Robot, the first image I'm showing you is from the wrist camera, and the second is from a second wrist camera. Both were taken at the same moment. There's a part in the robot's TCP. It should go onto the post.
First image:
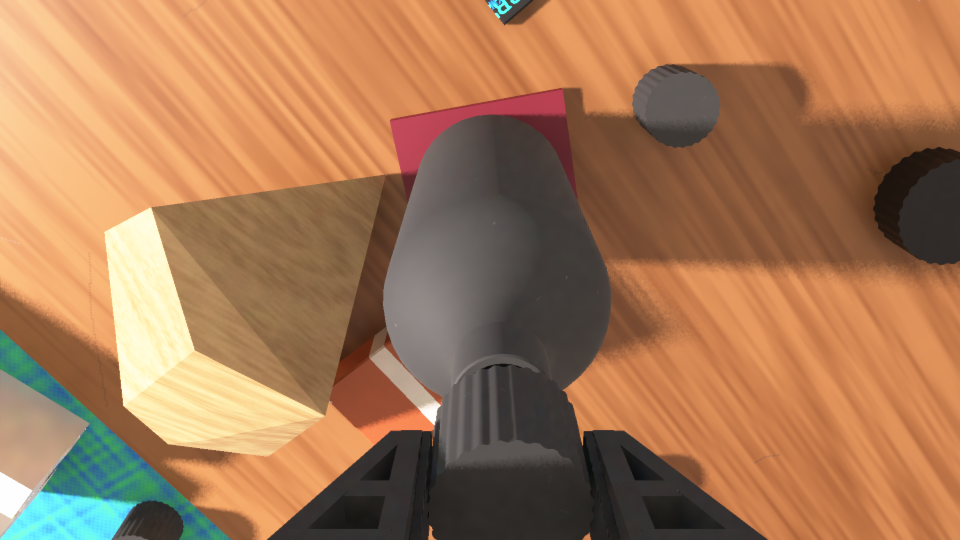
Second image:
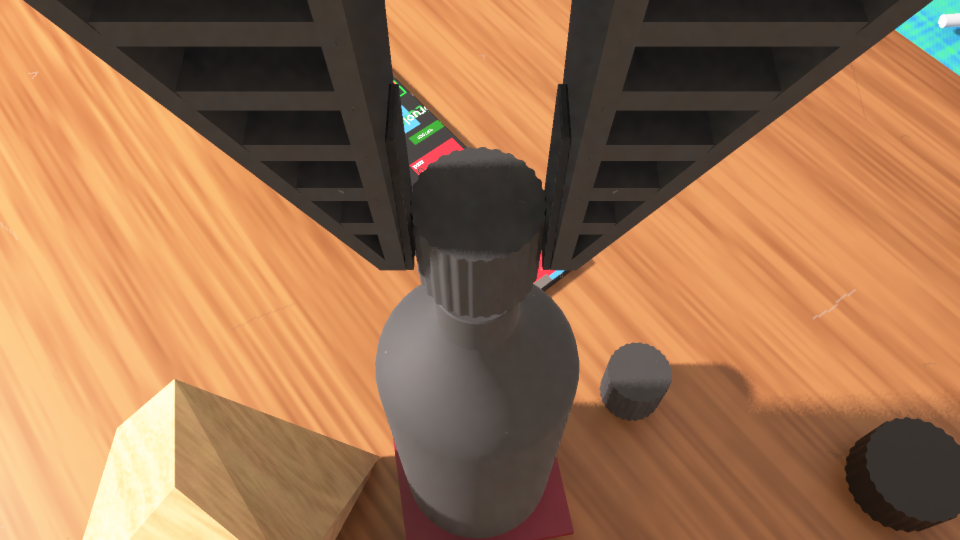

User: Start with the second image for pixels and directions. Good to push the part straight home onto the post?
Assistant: Yes. It's lined up and straight, so guide it straight on.
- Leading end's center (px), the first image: [505, 427]
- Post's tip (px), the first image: [502, 401]
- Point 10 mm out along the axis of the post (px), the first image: [504, 439]
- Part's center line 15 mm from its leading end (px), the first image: [509, 495]
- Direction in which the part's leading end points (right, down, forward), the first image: [0.00, -0.37, 0.93]
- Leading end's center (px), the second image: [478, 263]
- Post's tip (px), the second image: [477, 282]
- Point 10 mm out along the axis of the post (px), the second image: [477, 253]
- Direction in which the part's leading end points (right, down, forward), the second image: [0.00, 0.47, 0.88]
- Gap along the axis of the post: 0.69 cm
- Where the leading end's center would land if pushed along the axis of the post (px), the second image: [478, 283]
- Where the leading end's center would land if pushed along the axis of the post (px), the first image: [504, 402]
